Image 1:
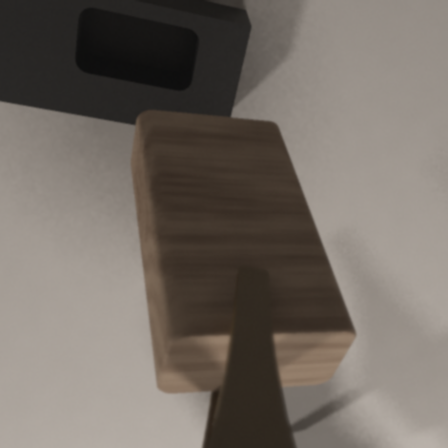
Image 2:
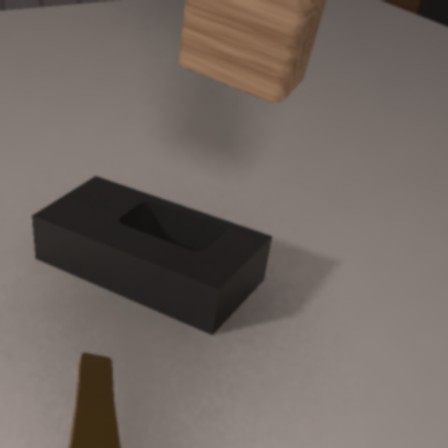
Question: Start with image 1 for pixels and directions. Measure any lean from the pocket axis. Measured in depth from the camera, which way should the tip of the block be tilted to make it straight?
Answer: Away from the camera
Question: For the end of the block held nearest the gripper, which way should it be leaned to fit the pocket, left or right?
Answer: left
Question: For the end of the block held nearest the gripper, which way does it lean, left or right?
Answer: right
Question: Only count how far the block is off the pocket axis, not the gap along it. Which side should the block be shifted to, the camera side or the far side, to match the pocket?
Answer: The camera side, 2.6 mm.
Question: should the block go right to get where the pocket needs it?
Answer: no
